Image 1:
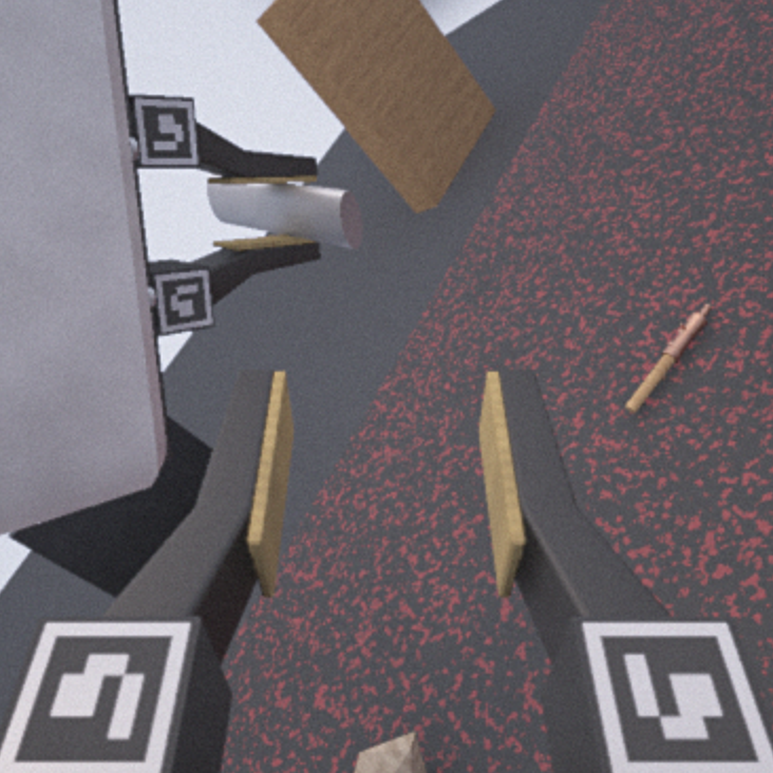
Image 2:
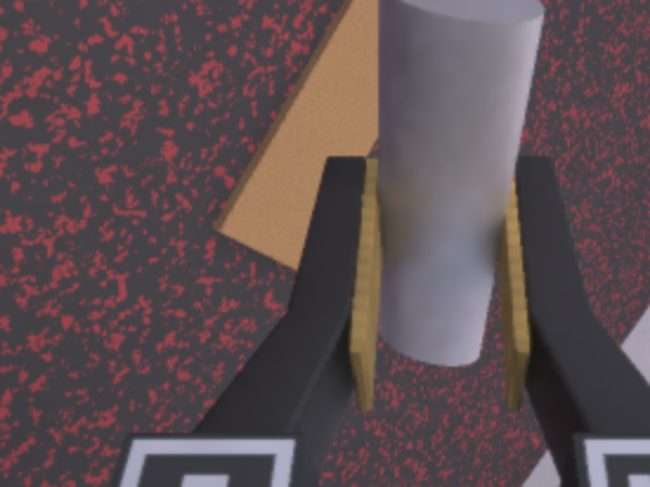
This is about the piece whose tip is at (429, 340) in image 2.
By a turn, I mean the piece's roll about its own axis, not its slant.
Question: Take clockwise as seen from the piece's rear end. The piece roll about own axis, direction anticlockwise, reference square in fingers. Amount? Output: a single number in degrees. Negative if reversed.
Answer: -16
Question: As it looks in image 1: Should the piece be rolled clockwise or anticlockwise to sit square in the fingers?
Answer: Clockwise
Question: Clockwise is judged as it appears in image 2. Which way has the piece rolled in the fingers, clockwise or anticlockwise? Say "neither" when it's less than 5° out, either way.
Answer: Clockwise
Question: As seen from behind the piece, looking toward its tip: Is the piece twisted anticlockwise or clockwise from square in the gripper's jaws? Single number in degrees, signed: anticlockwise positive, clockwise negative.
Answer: -16
